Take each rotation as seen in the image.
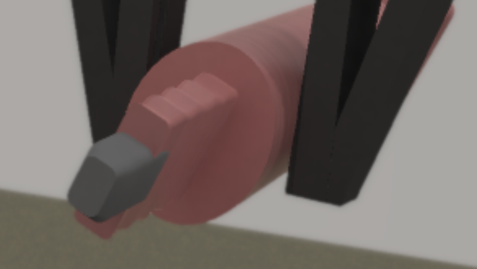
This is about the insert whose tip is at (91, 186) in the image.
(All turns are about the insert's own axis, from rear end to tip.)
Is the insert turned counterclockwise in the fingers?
no
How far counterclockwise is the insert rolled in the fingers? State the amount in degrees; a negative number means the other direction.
-21
